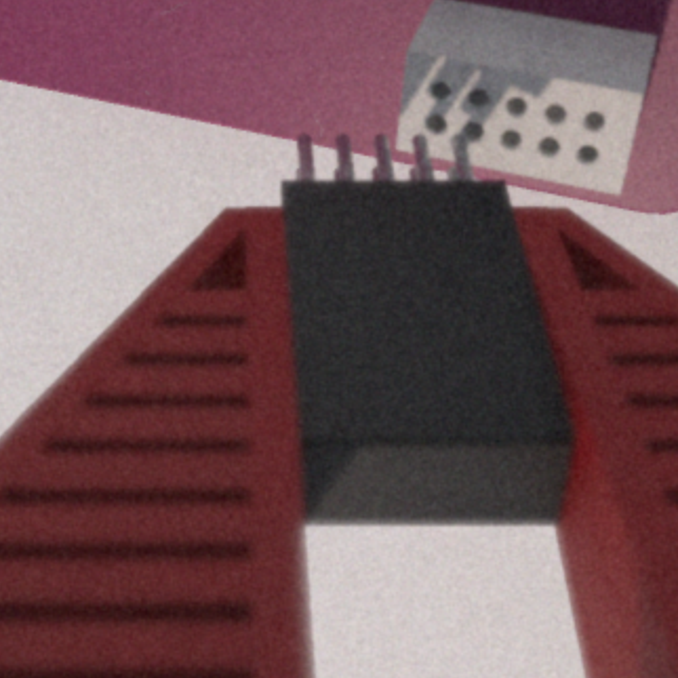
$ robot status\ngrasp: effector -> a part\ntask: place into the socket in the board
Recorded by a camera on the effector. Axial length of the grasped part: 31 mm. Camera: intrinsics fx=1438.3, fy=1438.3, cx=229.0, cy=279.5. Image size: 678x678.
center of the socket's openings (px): (513, 123)
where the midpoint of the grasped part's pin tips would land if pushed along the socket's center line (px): (392, 130)
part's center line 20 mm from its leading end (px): (409, 347)
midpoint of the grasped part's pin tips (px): (379, 156)
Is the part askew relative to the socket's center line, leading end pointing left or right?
left
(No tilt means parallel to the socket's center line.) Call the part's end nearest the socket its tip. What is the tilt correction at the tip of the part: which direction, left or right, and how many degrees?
Right, 19°
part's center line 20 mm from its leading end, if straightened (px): (288, 337)
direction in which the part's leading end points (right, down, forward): [0.00, -0.60, 0.80]
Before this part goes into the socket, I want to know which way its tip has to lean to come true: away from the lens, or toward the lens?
Toward the lens
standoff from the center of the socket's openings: 3.5 mm
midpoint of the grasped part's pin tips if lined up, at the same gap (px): (503, 149)
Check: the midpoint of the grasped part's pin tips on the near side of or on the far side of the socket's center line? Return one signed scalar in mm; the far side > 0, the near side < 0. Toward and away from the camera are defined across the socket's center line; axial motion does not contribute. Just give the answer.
4.3
